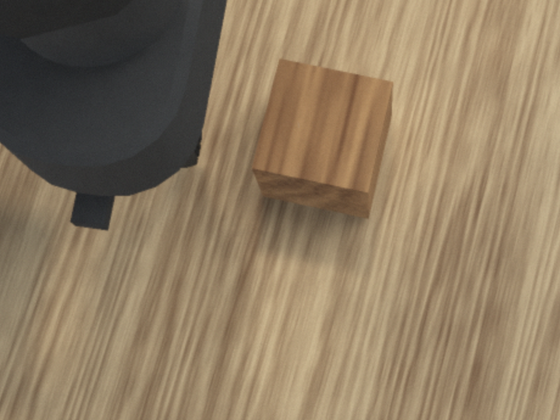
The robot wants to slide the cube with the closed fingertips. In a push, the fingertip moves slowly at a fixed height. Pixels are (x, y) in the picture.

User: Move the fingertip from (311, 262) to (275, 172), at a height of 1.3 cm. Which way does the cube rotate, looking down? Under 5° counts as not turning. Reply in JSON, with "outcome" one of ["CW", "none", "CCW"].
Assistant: {"outcome": "CW"}
